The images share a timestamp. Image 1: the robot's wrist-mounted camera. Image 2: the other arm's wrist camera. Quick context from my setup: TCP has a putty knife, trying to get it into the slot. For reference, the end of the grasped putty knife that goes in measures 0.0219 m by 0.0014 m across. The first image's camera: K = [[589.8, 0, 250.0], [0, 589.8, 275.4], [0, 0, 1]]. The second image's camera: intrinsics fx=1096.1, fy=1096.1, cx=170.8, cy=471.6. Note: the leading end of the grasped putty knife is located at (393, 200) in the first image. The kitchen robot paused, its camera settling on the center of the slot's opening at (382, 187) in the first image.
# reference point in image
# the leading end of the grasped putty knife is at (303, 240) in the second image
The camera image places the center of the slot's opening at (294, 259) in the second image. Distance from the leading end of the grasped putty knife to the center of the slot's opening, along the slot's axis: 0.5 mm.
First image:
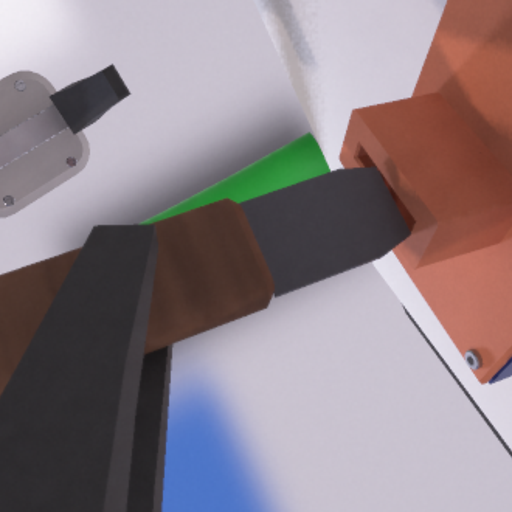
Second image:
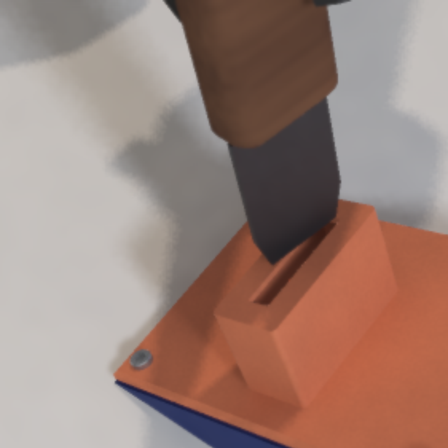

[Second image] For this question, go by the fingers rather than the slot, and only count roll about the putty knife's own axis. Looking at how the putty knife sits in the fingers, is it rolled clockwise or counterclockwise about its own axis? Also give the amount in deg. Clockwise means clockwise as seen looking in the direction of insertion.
clockwise, 31.1°
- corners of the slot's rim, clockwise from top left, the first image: (359, 144), (413, 221), (408, 233), (355, 157)
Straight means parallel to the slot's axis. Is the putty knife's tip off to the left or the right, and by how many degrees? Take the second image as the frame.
The left, 5.4°
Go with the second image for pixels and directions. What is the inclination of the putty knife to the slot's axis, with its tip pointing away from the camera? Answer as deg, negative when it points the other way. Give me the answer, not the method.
+6.1
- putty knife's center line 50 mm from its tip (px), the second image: (257, 24)
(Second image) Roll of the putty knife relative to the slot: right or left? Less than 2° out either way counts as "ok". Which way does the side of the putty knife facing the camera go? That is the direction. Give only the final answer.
left
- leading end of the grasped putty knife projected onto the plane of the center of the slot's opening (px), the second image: (304, 242)
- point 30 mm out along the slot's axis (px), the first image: (259, 218)
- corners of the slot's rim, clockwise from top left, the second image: (320, 217), (335, 221), (267, 303), (251, 299)
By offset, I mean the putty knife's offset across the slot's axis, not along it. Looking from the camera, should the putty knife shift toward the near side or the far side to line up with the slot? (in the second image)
Near side
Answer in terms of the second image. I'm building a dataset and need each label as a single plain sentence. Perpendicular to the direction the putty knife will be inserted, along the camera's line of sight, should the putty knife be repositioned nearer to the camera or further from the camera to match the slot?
It should be repositioned nearer to the camera.
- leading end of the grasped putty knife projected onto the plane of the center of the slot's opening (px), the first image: (395, 200)
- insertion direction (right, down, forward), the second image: [0.35, 0.60, 0.72]
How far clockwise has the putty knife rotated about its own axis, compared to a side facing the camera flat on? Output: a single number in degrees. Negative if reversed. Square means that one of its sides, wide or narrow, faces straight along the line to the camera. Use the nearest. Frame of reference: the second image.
-32.7
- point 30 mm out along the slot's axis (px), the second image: (249, 137)
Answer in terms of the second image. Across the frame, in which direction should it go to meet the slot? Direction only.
left
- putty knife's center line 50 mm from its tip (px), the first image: (174, 278)
